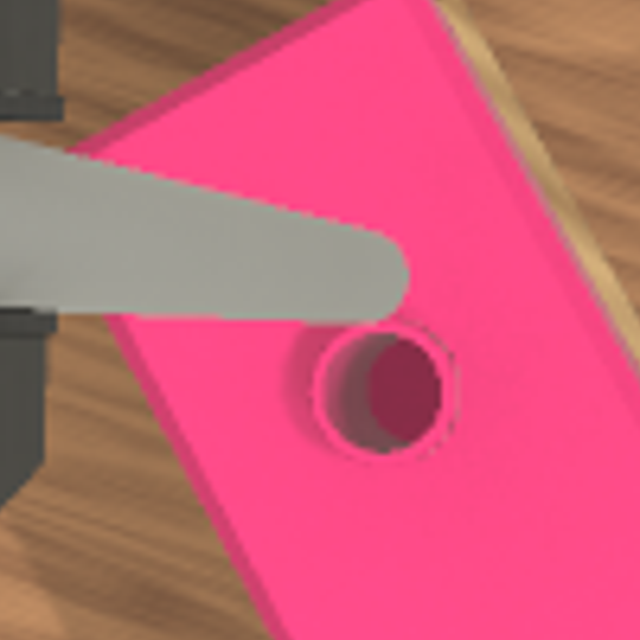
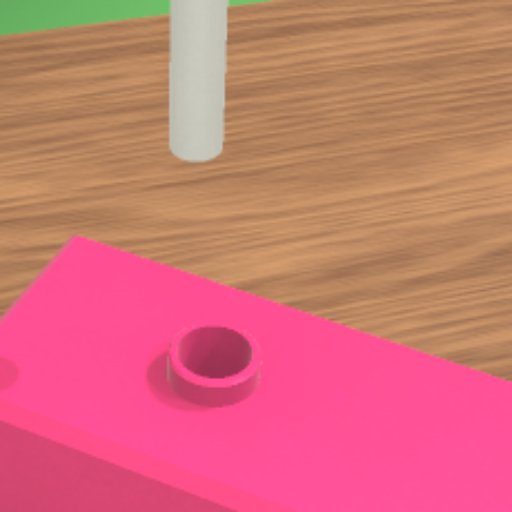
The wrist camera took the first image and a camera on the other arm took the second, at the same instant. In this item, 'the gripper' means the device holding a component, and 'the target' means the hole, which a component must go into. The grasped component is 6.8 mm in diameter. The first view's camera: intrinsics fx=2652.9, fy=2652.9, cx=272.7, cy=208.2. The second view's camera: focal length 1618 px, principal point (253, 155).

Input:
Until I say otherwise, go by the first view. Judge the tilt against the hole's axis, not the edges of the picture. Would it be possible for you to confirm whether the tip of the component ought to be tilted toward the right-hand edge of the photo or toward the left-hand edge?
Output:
It ought to be tilted toward the left-hand edge.
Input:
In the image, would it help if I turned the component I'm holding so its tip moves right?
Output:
No
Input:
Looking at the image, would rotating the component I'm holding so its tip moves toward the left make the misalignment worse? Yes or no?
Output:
No
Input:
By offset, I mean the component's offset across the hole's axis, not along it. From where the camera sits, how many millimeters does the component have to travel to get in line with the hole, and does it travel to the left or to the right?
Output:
2 mm, to the left
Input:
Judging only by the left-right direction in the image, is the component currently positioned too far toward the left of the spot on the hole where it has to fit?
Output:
No
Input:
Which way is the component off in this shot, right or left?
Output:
It's off to the right.
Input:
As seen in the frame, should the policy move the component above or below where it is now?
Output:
Below
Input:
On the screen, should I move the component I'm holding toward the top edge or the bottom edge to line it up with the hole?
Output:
bottom
